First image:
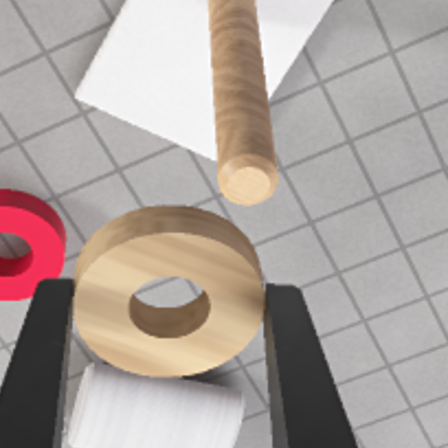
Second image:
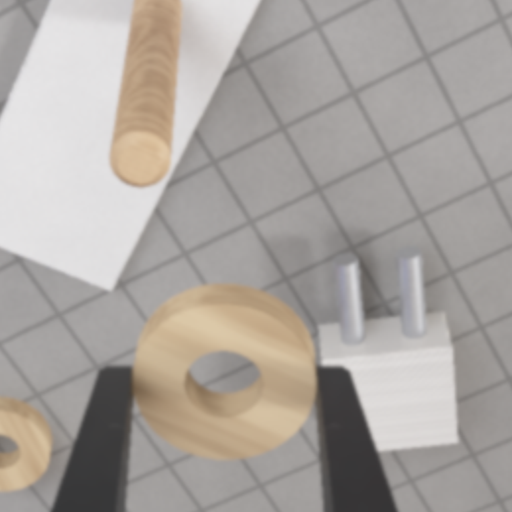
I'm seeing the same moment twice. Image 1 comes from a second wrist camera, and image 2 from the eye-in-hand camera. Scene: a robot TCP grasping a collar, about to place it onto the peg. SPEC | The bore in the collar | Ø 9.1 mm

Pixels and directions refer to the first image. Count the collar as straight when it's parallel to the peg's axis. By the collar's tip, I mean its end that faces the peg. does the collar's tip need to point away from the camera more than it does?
yes
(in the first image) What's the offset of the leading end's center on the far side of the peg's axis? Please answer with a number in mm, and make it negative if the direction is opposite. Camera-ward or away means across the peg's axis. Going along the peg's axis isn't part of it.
-10.2
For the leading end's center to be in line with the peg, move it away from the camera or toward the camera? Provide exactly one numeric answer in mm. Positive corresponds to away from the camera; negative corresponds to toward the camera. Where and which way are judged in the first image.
10.2
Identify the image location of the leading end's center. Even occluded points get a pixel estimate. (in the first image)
[167, 277]
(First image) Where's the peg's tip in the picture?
[248, 185]
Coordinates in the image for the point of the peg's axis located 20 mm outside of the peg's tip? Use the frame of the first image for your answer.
[256, 271]
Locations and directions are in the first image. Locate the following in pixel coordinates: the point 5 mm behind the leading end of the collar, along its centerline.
[169, 307]
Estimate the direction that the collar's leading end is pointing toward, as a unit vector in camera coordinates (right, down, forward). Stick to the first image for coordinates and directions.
[-0.05, -0.61, 0.79]
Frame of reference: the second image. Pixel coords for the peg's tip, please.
[139, 164]
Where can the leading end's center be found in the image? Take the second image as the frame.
[225, 360]
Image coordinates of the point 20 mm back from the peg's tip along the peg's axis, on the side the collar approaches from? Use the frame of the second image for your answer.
[131, 236]
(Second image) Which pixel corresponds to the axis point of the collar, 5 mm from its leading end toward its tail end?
[224, 383]
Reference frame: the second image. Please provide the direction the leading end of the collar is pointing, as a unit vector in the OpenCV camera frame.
[0.04, -0.48, 0.87]
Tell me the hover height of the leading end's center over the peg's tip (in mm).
33.7 mm
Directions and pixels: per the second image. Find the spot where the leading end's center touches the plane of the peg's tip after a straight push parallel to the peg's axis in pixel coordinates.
[225, 223]
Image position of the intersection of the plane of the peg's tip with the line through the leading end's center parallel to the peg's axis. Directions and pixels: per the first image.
[167, 125]
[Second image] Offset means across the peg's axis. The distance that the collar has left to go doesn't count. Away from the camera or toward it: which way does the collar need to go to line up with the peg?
toward
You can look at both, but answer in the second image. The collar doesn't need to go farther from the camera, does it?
No, it doesn't.
